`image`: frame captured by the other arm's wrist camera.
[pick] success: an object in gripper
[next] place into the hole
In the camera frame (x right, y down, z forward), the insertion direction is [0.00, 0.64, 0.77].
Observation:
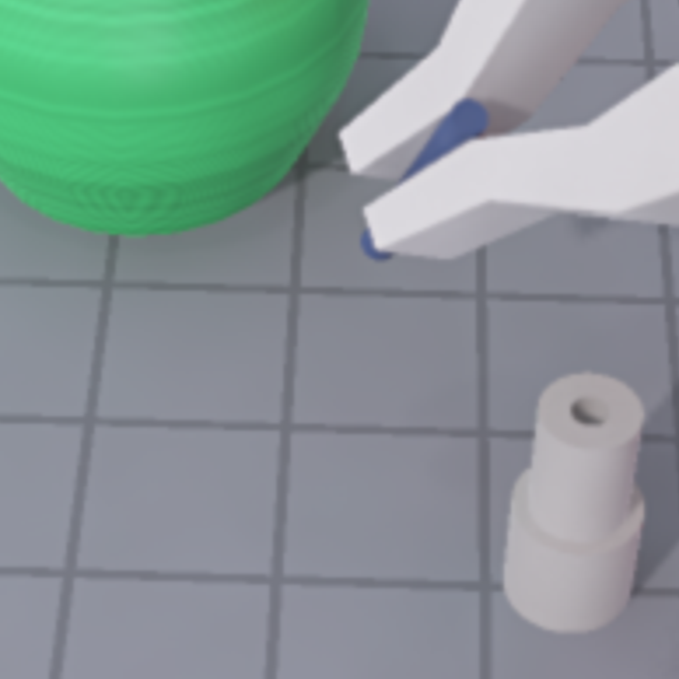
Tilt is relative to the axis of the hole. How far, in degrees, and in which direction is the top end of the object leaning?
18° to the right
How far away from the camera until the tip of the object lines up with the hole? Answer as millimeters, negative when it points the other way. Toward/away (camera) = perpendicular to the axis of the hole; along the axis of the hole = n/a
-16.8
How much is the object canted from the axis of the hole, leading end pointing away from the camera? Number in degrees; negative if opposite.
19
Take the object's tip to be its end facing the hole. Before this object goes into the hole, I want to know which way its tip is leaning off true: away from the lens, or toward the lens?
Away from the lens
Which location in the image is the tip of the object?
(378, 244)
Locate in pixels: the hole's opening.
(590, 411)
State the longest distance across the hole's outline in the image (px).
41 px
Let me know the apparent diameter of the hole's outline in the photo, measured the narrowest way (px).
29 px
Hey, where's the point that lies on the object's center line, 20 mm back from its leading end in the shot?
(432, 168)
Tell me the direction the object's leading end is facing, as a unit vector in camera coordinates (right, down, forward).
[-0.28, 0.31, 0.91]
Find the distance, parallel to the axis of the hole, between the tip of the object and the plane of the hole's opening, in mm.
8.8 mm
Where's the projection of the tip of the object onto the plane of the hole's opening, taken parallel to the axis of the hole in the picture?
(376, 296)
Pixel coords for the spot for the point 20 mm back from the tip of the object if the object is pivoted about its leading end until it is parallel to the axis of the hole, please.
(382, 116)
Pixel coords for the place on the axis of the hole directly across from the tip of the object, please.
(597, 359)
